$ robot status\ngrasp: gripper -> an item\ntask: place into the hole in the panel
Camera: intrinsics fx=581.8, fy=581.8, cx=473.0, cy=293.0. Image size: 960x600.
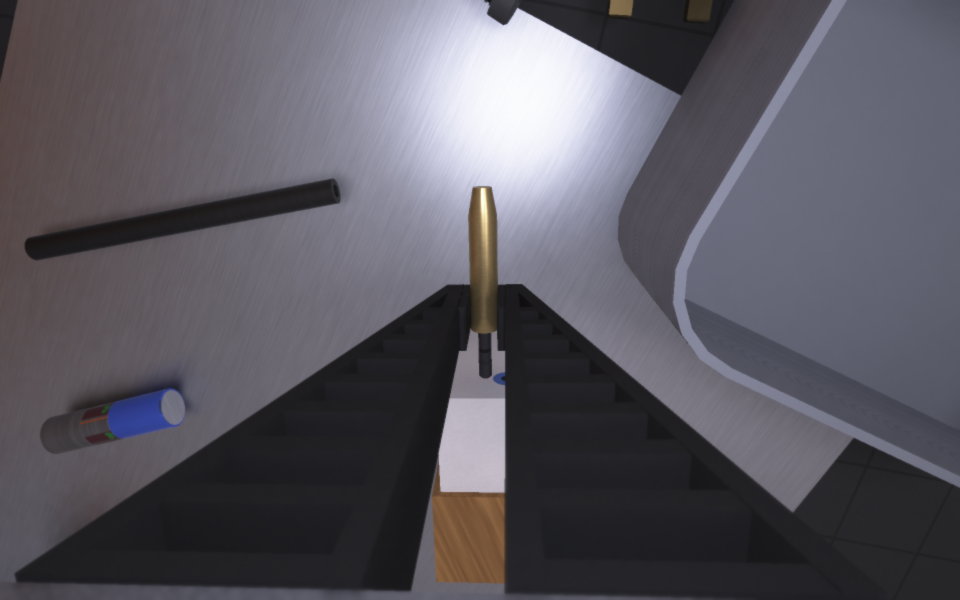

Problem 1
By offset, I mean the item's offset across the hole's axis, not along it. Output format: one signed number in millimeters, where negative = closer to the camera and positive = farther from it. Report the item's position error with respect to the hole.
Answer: -7.4
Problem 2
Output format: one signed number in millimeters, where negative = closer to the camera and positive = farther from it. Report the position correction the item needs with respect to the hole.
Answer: 7.4
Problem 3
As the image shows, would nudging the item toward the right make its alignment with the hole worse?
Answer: No
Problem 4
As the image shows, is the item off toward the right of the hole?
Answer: No
